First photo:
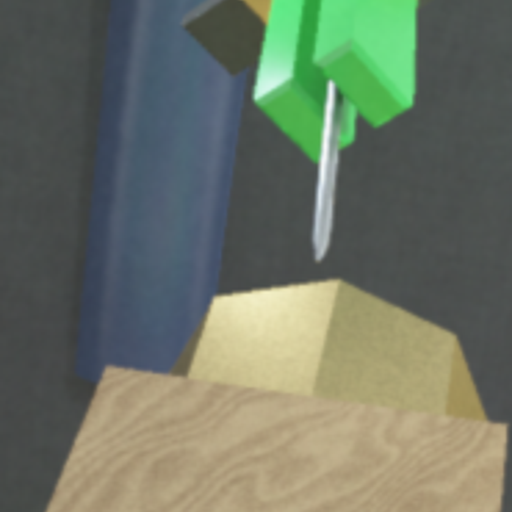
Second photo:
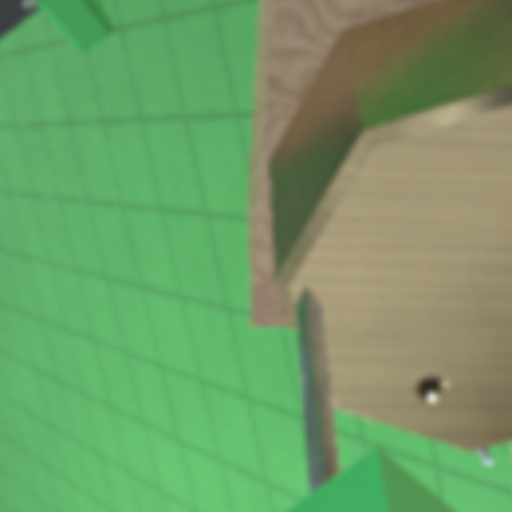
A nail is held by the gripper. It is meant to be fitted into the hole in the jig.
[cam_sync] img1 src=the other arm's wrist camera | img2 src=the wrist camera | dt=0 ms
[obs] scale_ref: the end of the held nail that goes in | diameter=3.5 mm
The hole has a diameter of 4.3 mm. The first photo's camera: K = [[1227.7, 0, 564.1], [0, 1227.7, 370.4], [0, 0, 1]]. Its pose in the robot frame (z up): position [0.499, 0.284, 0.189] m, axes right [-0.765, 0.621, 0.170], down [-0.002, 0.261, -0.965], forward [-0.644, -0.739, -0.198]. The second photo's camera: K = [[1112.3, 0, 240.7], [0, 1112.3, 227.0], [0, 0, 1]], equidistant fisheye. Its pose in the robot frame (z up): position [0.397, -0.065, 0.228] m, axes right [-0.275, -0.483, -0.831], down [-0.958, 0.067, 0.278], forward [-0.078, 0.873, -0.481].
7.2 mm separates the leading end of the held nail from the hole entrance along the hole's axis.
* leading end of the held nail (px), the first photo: (318, 260)
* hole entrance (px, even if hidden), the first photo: (421, 375)
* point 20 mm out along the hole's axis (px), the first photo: (430, 313)
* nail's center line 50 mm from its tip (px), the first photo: (333, 117)
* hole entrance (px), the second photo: (430, 388)
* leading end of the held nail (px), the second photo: (306, 287)
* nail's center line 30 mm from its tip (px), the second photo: (319, 429)
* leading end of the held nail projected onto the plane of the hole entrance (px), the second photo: (303, 256)
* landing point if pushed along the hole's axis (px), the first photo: (312, 283)
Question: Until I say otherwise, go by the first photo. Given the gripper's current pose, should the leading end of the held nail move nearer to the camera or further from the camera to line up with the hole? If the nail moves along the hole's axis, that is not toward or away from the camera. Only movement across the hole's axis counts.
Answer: further
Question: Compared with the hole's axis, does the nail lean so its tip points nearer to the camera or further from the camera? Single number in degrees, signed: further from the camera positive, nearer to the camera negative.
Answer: 0
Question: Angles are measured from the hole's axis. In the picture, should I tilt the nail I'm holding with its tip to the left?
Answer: Yes
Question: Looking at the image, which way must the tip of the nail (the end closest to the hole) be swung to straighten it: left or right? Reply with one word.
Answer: left
